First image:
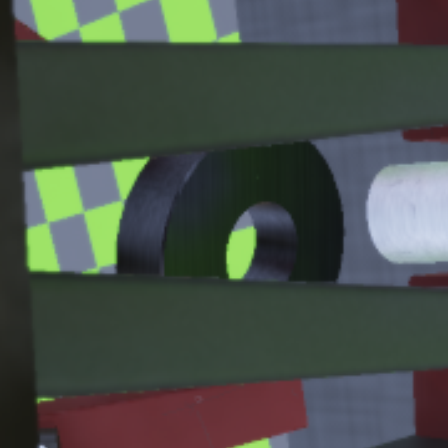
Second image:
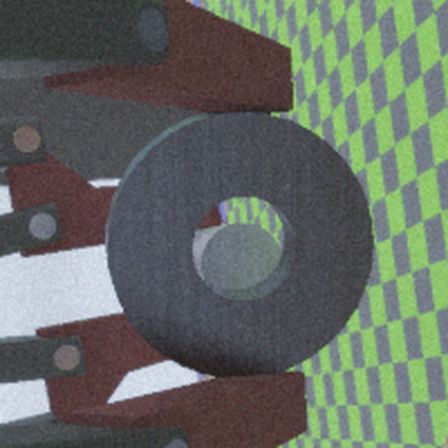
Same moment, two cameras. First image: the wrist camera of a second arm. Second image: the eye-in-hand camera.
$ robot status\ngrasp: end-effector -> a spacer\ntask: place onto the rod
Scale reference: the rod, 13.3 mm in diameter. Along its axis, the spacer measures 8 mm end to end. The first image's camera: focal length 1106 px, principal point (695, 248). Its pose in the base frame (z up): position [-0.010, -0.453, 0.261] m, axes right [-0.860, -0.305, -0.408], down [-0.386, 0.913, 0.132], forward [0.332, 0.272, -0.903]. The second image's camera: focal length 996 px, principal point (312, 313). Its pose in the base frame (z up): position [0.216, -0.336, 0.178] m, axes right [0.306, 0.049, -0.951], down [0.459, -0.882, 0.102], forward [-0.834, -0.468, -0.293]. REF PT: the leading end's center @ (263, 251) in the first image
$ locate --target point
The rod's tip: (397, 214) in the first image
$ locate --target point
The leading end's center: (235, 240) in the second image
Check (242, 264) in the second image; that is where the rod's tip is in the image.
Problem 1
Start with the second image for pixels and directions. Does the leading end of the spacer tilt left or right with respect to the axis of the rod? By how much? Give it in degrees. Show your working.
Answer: Leading end at (235, 240)
10 mm back along its center line: (248, 252)
If it were straight, that would be at (247, 240)
The difference has a component of 1.1 px right
At about 7.6 px/mm, that's 1.1 / 7.6 = 0.1 mm
Its back end leans asin(0.1 / 10) = 1° that way, so its leading end points left
So: left, 1°

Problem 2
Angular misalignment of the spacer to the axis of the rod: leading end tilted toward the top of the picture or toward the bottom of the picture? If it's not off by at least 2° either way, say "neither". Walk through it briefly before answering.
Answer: Leading end at (235, 240)
10 mm back along its center line: (248, 252)
If it were straight, that would be at (247, 240)
The difference has a component of 12.2 px toward the bottom of the picture
At about 7.71 px/mm, that's 12.2 / 7.71 = 1.6 mm
Its back end leans asin(1.6 / 10) = 9° that way, so its leading end points toward the top of the picture
So: up

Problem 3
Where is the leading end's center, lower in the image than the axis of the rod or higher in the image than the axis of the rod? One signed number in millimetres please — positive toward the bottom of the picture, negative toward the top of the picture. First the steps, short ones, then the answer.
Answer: Leading end at (235, 240), rod at (242, 264)
Gap along the axis ≈ 19.9 mm
Pushed straight on, it lands at (215, 242)
Its miss has a component of 22.0 px toward the top of the picture
Scale that way ≈ 6.28 px/mm
Offset = 22.0 / 6.28 = 3.5 mm
So: -3.5

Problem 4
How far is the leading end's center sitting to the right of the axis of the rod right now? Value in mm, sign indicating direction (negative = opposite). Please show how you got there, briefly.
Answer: Leading end at (235, 240), rod at (242, 264)
Gap along the axis ≈ 19.9 mm
Pushed straight on, it lands at (215, 242)
Its miss has a component of 26.8 px left
Scale that way ≈ 6.22 px/mm
Offset = 26.8 / 6.22 = 4.3 mm
So: -4.3

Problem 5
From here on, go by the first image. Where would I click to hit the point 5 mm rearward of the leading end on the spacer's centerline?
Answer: (234, 246)

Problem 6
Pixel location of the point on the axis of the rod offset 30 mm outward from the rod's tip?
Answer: (224, 223)

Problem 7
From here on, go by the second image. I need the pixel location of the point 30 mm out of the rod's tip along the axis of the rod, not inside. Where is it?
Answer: (280, 266)

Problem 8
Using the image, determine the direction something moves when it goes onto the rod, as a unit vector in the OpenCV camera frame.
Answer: [-0.23, -0.06, 0.97]

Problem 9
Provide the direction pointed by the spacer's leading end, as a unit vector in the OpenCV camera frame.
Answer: [-0.24, -0.22, 0.95]

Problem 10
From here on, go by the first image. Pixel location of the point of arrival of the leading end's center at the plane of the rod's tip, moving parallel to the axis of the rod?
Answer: (383, 246)
